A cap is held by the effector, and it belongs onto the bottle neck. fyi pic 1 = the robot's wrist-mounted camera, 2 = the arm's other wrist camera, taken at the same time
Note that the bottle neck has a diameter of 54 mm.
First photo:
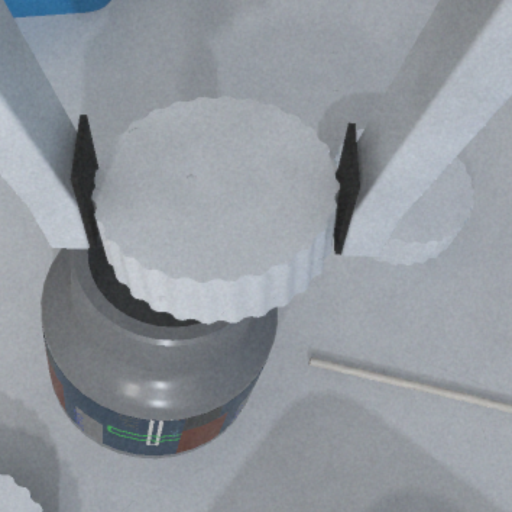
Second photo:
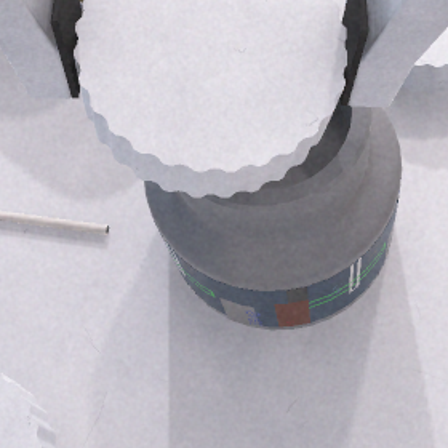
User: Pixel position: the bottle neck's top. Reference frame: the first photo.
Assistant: (170, 253)
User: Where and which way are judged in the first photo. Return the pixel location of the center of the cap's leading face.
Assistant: (218, 225)
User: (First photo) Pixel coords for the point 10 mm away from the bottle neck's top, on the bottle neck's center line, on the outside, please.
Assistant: (173, 234)
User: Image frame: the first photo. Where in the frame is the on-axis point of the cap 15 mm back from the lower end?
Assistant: (215, 186)
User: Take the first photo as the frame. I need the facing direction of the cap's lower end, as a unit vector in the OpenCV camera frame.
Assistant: [0.02, 0.56, 0.82]
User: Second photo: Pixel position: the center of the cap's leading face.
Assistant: (209, 77)
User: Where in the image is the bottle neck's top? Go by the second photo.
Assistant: (262, 110)
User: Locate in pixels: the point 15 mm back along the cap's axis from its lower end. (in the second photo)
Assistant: (212, 47)
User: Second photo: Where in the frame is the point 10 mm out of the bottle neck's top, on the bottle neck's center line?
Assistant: (259, 89)
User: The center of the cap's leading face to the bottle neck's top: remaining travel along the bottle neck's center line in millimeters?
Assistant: 16.3 mm
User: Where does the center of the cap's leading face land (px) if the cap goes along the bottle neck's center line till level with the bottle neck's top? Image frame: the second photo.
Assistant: (217, 111)
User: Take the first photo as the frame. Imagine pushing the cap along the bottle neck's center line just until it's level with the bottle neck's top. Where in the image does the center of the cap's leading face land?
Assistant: (211, 257)
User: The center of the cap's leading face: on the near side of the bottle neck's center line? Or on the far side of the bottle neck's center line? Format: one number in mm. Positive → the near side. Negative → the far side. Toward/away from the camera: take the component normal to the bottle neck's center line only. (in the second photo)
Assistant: -2.1
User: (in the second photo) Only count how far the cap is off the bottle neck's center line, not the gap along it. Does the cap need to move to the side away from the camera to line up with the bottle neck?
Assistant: No
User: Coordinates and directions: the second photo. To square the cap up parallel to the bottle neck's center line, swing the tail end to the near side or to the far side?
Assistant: Far side
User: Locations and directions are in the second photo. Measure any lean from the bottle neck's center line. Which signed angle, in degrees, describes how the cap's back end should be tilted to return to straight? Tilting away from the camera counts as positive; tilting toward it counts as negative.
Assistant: +8°
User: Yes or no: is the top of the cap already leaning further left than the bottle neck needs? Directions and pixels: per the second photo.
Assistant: no
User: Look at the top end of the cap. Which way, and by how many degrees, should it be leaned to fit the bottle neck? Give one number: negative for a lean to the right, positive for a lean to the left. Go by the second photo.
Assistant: +9°
